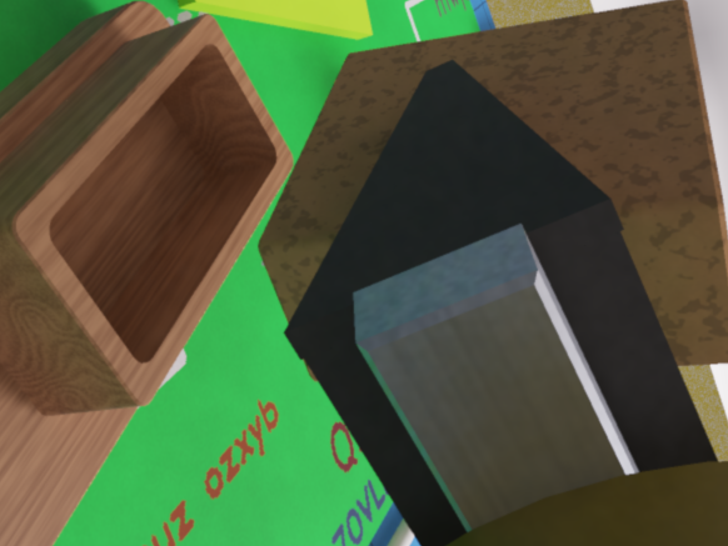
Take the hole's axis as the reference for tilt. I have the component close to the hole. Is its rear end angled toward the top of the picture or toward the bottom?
Bottom
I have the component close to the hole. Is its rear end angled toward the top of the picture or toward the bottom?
Bottom
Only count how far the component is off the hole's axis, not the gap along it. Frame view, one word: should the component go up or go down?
up
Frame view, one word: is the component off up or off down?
down
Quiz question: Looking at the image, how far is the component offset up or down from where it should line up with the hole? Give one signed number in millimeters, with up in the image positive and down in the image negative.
-8.1 mm
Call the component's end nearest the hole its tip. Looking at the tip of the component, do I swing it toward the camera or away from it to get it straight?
Away
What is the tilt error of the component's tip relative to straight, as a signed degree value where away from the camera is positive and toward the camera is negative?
-10°
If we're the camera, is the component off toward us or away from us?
away from us
